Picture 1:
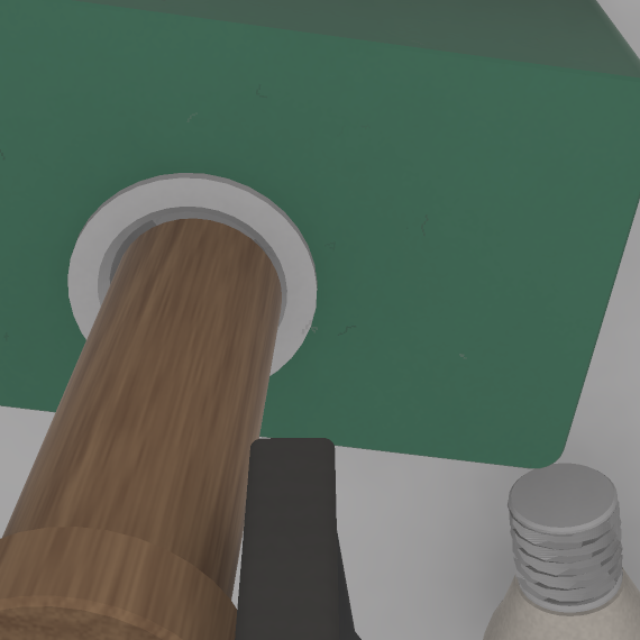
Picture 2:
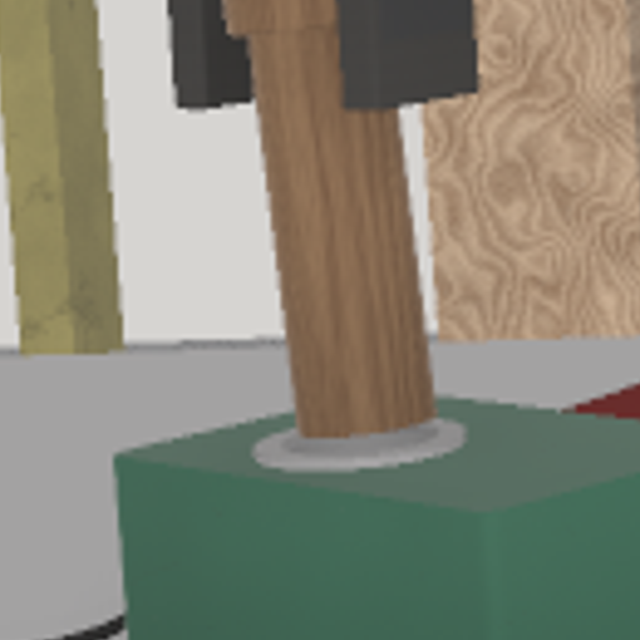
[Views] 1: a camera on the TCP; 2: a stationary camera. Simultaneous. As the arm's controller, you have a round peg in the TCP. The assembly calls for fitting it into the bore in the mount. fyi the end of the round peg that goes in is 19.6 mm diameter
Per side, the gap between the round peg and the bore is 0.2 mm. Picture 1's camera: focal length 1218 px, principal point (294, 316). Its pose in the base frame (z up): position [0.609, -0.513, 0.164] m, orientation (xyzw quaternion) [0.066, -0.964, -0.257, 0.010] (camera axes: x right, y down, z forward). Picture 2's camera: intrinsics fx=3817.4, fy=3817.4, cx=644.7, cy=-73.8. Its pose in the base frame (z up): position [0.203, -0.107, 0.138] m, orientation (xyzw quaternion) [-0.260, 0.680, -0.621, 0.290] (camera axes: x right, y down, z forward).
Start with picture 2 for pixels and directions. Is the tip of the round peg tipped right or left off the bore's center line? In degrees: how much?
3° right
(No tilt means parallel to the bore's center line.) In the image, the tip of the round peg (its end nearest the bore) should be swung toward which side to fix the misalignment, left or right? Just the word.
left
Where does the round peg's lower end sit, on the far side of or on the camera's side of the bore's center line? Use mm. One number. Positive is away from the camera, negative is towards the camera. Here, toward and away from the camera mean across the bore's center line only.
0.0
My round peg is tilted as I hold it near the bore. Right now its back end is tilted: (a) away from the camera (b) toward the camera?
a
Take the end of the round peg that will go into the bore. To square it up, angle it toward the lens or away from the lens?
Away from the lens
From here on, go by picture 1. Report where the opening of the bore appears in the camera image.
(192, 292)
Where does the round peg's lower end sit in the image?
(198, 294)
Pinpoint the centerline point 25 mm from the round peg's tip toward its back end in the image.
(162, 417)
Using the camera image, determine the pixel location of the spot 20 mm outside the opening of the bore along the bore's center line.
(175, 385)
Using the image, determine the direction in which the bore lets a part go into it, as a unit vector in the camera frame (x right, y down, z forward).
[0.02, -0.50, 0.87]
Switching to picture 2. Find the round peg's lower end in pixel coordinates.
(367, 424)
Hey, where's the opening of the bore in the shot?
(359, 438)
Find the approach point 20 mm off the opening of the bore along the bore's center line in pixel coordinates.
(348, 296)
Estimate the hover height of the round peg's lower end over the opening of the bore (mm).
1.9
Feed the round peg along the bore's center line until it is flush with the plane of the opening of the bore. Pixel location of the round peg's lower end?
(368, 437)
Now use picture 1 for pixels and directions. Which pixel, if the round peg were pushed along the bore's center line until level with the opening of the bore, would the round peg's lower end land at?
(199, 286)
